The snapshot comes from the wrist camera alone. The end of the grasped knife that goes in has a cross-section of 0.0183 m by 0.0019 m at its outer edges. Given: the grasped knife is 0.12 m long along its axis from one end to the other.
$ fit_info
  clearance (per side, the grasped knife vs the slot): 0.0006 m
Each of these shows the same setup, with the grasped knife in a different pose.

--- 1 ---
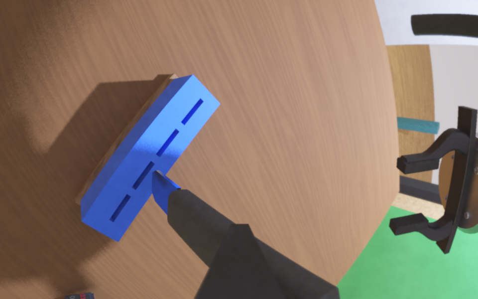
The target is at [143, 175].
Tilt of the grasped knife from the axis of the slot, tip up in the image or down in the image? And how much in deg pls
up, 1°
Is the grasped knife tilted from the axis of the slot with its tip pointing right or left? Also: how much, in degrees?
left, 1°
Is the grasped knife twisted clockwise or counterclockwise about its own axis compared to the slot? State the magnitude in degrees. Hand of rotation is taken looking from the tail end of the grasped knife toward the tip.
counterclockwise, 36°
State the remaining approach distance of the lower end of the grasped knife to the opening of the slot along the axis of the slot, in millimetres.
1.7 mm

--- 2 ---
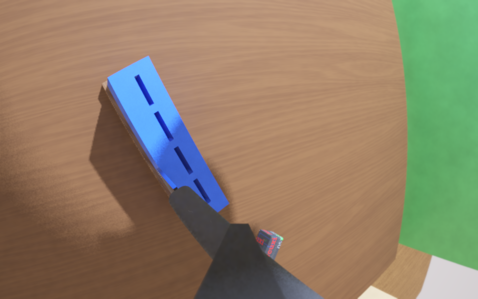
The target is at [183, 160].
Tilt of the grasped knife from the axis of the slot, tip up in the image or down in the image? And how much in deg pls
up, 6°
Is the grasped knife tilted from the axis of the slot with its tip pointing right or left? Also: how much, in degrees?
left, 2°
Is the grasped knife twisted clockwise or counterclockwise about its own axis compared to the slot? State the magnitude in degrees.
clockwise, 1°
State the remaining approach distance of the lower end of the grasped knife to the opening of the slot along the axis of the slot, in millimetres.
1.2 mm

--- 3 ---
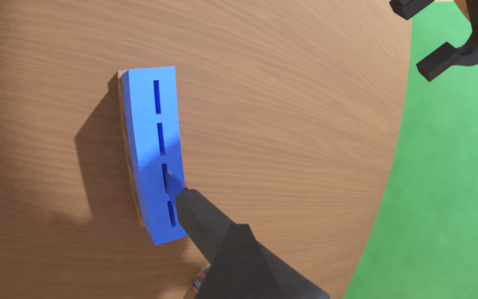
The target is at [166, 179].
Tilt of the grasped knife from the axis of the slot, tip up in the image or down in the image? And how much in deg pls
down, 1°
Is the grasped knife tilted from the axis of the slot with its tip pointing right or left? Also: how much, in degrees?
right, 2°
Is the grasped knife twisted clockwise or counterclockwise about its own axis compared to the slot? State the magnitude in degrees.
clockwise, 2°
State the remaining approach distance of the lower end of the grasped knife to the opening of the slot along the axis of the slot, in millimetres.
0.3 mm

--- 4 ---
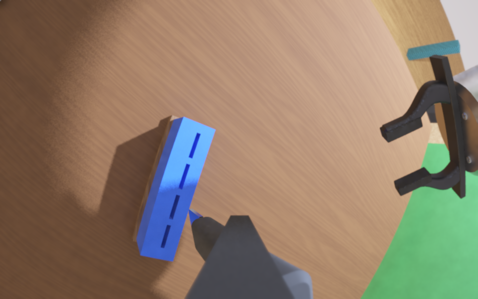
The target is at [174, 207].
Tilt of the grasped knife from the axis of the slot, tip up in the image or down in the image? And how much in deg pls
down, 9°
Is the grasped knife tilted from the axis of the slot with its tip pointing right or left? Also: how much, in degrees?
right, 6°
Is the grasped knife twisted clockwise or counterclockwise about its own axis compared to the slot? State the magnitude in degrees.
counterclockwise, 26°
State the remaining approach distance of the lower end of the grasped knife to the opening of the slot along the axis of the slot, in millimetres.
30.3 mm

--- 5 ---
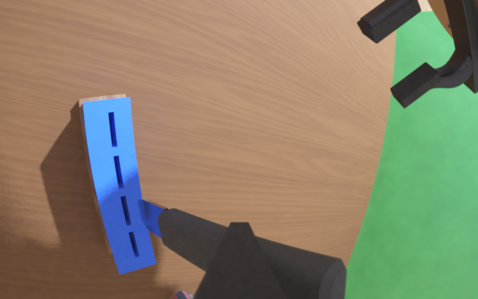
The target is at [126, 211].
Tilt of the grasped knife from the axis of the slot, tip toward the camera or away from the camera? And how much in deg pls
away, 6°
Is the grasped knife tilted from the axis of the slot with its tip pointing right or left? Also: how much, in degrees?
left, 11°
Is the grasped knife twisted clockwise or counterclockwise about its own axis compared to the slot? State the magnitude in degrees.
clockwise, 1°
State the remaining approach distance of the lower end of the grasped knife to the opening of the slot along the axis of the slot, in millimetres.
4.7 mm

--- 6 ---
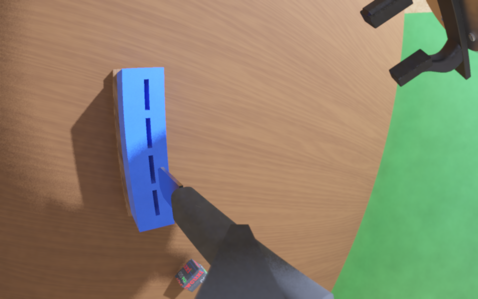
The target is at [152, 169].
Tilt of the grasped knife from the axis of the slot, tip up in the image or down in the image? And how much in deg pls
0°
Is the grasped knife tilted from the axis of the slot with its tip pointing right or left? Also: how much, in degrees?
0°
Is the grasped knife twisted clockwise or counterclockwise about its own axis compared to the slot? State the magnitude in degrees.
0°
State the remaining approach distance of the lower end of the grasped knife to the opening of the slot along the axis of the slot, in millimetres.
18.0 mm

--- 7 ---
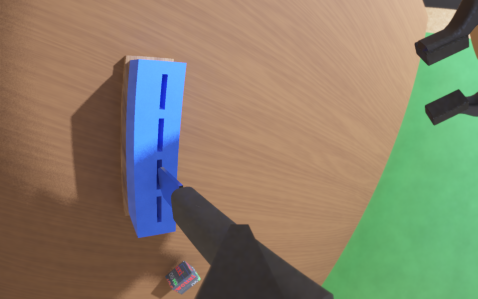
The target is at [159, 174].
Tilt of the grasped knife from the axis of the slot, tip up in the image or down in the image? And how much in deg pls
down, 6°
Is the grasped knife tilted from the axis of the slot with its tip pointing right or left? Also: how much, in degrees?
left, 1°
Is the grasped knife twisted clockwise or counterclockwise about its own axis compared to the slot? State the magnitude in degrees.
counterclockwise, 5°
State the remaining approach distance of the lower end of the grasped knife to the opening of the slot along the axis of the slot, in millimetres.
0.8 mm
